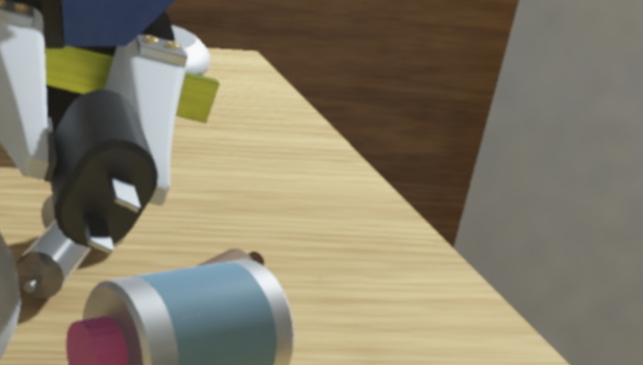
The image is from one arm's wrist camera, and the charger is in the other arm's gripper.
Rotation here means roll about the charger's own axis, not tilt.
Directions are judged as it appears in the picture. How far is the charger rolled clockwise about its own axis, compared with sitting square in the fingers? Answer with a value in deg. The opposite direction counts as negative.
14
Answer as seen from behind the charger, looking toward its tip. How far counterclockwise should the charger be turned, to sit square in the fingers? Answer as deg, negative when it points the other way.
-14
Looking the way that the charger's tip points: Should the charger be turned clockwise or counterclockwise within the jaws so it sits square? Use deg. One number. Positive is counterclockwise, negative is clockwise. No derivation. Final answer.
-14
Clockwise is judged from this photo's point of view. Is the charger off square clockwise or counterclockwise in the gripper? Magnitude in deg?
Clockwise, 14°
